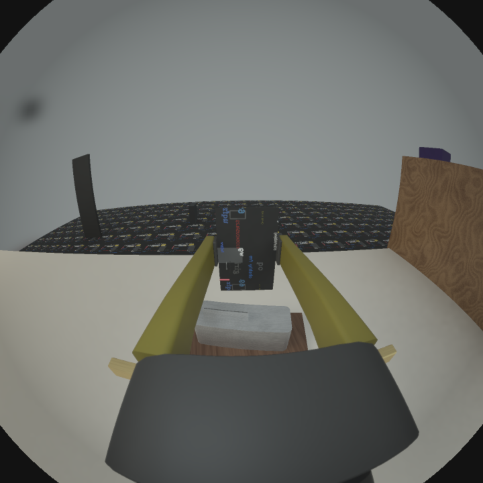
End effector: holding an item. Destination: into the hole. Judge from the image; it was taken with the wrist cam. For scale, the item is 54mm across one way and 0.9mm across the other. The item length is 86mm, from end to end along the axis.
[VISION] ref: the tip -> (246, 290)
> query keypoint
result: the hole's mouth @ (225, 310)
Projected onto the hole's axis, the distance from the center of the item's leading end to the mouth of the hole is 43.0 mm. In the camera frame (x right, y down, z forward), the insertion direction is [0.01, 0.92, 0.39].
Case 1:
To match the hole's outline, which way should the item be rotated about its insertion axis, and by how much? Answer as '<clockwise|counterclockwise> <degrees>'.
clockwise 8
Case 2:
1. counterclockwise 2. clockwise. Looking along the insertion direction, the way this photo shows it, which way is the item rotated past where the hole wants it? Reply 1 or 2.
1
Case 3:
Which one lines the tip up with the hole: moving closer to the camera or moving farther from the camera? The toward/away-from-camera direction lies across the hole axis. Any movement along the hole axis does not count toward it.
farther
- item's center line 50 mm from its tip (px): (247, 246)
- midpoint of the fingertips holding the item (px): (246, 247)
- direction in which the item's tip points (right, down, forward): [0.01, 0.92, 0.39]
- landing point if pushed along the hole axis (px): (246, 318)
